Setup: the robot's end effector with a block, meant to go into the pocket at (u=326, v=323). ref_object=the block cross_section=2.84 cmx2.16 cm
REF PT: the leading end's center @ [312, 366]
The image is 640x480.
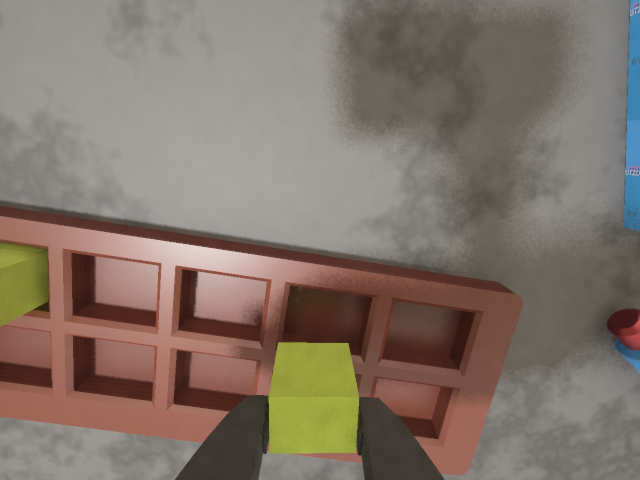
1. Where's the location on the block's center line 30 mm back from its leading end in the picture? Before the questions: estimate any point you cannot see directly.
[313, 422]
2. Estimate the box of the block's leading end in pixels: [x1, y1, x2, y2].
[278, 342, 348, 388]
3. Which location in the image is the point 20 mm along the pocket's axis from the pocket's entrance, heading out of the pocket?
[327, 351]
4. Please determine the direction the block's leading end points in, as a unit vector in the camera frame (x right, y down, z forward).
[-0.03, -0.24, 0.97]
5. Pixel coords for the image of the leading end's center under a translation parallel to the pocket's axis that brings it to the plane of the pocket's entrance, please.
[313, 360]
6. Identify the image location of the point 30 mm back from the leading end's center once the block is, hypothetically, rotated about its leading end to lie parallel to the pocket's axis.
[311, 421]
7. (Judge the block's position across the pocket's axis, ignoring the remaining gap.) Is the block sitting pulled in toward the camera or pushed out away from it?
Pushed out away from the camera, 17 mm.
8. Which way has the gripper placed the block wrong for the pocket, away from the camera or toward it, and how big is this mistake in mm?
Away from the camera, 17 mm.
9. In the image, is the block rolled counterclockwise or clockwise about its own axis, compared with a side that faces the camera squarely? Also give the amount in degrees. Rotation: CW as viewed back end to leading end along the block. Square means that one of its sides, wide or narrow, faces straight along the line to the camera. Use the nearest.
Clockwise, 2°
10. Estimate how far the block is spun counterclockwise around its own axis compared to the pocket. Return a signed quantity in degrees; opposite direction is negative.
8
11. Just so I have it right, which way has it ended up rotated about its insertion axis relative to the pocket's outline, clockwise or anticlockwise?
Anticlockwise
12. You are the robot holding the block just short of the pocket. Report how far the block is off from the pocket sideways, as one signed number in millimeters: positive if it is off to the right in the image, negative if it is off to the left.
-6 mm
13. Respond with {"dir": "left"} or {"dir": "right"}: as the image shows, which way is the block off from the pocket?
{"dir": "left"}
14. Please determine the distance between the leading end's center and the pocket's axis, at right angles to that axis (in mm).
18 mm
